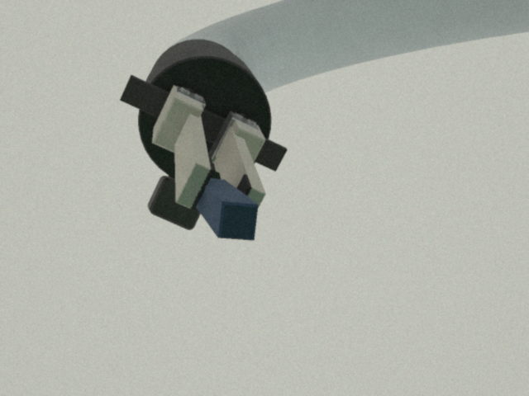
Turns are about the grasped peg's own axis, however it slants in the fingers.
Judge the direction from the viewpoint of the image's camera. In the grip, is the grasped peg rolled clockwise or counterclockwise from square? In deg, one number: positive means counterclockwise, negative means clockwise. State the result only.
18.3
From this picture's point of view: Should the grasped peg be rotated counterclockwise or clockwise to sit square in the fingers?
clockwise
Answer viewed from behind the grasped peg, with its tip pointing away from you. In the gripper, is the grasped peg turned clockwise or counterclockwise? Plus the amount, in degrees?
18.3 degrees clockwise
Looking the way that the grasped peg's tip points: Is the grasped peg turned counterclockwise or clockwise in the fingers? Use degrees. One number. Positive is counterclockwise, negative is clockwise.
-18.3
